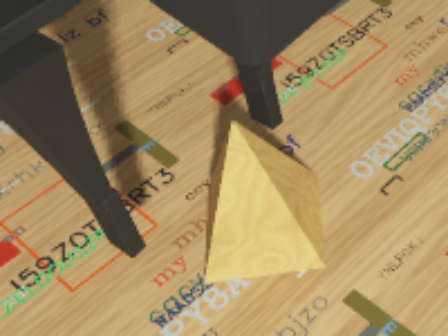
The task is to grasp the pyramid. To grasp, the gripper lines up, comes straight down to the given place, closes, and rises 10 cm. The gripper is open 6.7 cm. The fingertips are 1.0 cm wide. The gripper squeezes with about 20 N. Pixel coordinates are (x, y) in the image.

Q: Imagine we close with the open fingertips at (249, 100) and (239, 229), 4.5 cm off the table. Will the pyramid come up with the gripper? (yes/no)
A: yes
